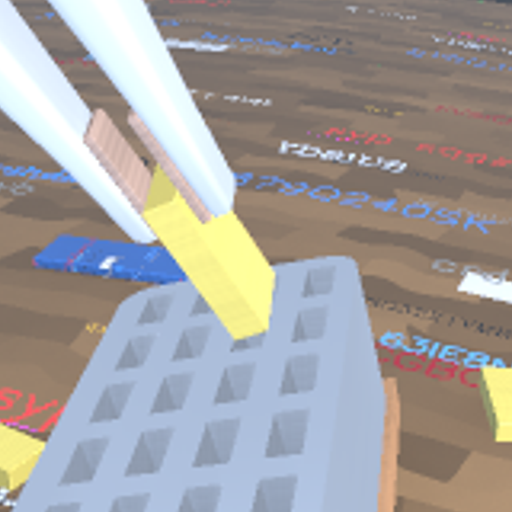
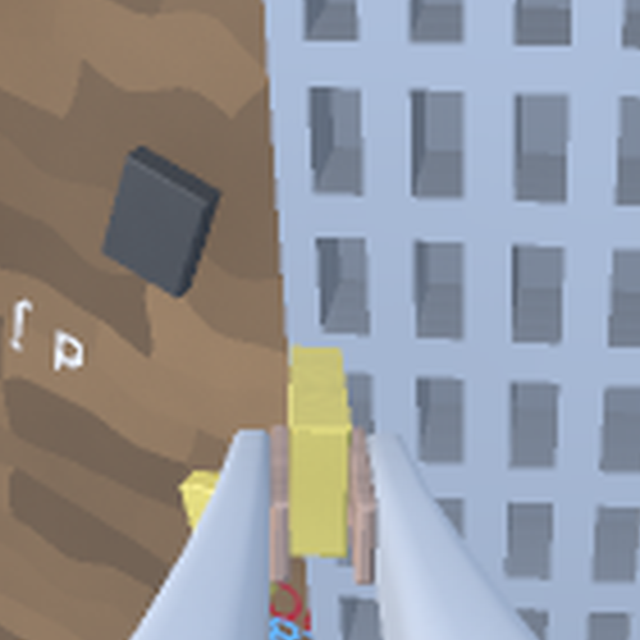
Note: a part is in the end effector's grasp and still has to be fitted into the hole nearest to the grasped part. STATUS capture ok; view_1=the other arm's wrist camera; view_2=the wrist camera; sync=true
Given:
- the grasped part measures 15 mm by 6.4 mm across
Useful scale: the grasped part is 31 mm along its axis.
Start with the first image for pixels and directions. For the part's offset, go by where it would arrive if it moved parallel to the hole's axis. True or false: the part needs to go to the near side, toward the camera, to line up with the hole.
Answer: True

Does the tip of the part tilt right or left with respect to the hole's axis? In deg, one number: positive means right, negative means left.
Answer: 16

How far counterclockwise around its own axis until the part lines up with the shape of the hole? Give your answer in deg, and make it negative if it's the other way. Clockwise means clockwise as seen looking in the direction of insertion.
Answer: 4

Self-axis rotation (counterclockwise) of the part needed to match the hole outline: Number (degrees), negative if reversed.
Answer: 4

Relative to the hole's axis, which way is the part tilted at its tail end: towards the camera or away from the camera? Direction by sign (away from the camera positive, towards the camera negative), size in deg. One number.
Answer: -12

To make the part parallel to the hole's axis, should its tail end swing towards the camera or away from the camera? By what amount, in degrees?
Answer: 12 deg away

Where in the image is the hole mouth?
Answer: (288, 432)

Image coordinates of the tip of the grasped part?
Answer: (256, 307)

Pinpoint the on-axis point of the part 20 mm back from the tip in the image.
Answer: (199, 227)

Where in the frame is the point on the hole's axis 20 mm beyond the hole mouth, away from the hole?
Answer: (262, 339)

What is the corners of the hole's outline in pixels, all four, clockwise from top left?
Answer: (274, 412), (310, 408), (302, 453), (264, 458)

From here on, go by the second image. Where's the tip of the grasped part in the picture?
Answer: (313, 402)

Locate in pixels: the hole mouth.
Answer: (343, 286)

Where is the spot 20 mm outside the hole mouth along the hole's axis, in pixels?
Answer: (317, 362)

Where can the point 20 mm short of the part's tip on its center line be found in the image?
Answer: (316, 457)

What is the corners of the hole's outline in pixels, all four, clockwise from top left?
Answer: (315, 236), (366, 238), (370, 335), (321, 333)

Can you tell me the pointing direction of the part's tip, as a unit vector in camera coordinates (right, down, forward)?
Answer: [-0.09, -0.20, 0.98]

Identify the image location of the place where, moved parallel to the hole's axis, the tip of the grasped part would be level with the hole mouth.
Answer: (346, 304)

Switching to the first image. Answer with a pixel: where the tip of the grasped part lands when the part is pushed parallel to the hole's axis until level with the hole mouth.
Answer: (288, 424)
